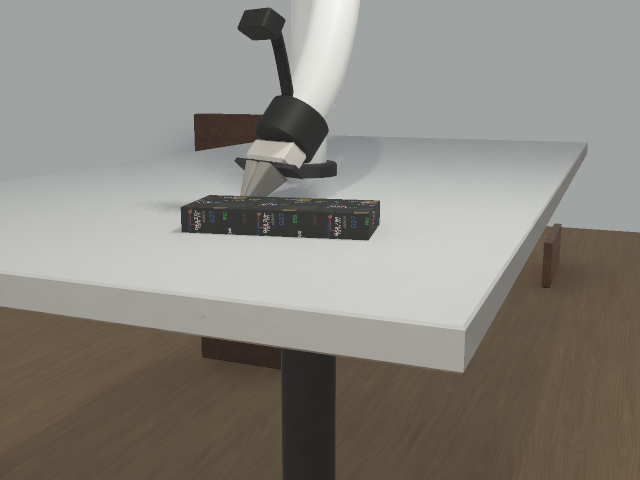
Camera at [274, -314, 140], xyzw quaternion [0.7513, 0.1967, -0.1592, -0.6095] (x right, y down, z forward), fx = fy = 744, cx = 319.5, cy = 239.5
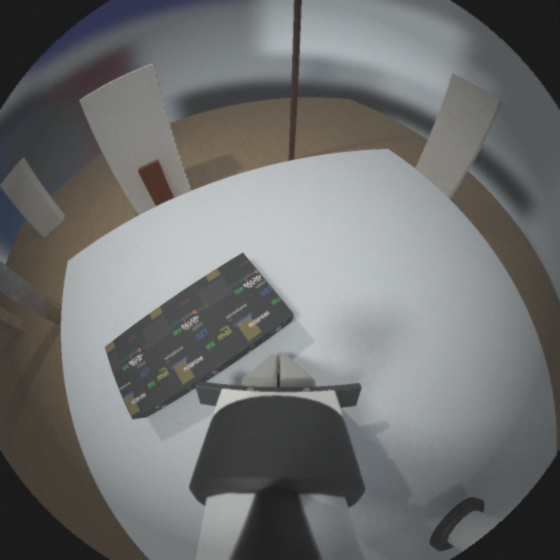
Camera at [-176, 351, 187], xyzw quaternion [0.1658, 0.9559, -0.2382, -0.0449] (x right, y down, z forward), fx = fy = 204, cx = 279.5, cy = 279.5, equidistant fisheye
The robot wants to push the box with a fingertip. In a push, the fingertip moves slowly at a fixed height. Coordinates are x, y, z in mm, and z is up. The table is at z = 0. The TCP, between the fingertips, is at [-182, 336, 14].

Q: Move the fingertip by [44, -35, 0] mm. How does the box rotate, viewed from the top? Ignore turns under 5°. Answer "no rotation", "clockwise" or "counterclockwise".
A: counterclockwise

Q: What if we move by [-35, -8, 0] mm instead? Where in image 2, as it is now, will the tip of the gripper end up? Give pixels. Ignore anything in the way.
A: [314, 337]
